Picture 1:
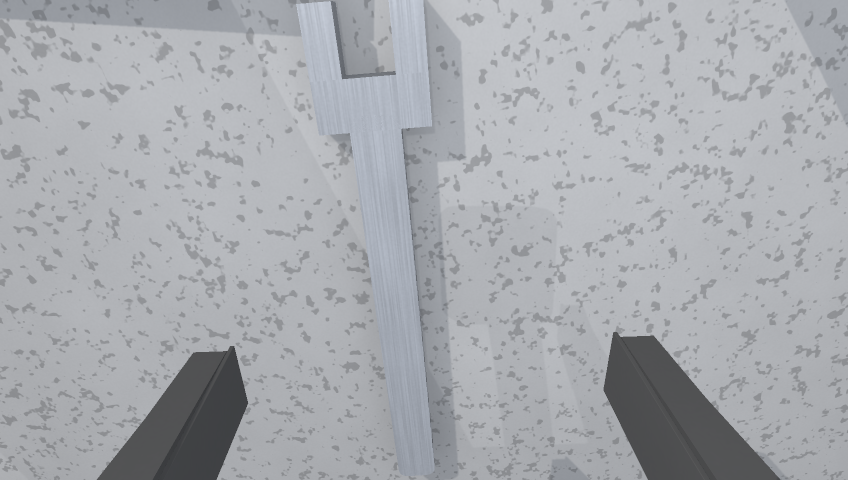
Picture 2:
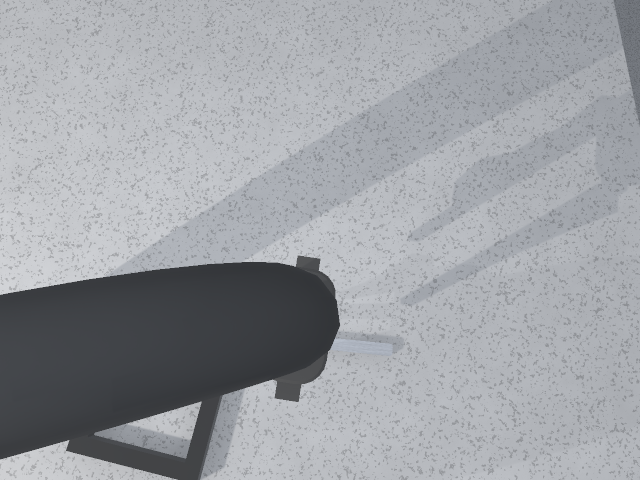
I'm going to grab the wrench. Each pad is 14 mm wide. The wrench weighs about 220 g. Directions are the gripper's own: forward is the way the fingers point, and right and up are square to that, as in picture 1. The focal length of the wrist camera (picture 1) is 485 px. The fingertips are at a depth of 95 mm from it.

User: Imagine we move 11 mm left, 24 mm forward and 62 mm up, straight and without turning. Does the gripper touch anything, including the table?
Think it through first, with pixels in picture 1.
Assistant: Path of the gripper's tip: [425, 368] to [354, 20]
Height above the table: 76 mm to 52 mm
Nothing is in the way.
Answer: No
